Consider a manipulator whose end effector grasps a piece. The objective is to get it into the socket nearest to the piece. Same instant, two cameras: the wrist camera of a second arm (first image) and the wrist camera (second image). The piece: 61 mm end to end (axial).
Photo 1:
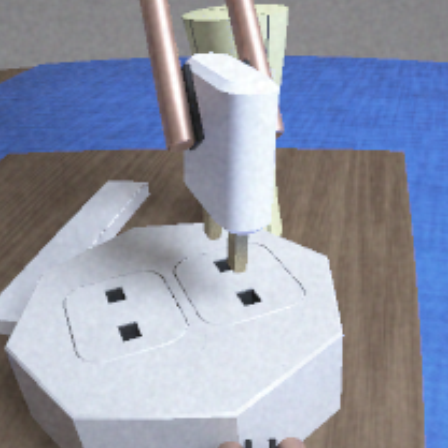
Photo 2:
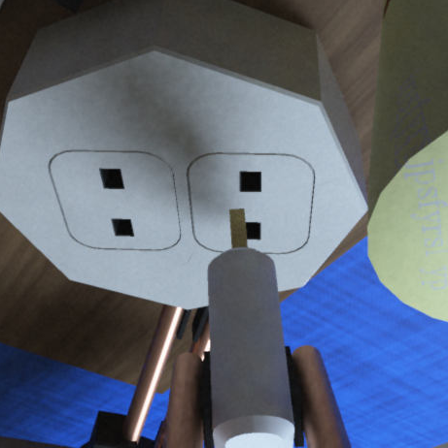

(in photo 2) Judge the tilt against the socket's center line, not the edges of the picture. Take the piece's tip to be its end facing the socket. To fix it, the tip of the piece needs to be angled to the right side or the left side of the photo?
It needs to be angled to the right side.
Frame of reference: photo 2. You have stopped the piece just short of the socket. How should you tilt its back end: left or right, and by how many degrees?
Left, 6°
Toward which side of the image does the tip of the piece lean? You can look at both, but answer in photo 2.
Left
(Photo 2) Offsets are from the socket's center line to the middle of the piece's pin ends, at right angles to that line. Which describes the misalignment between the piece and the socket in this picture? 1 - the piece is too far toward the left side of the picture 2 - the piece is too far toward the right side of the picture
1
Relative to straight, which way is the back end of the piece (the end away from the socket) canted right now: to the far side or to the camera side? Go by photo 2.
Far side
